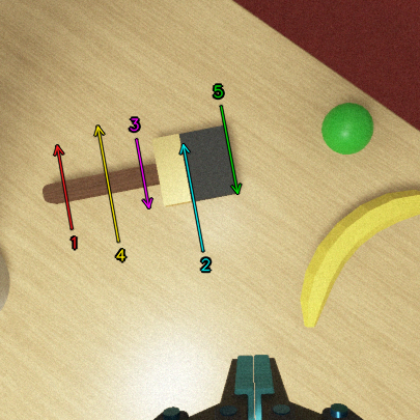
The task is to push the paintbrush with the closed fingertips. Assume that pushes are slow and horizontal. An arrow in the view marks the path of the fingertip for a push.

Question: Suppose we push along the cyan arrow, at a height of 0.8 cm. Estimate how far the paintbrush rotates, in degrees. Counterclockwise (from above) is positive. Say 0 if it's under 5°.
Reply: 29
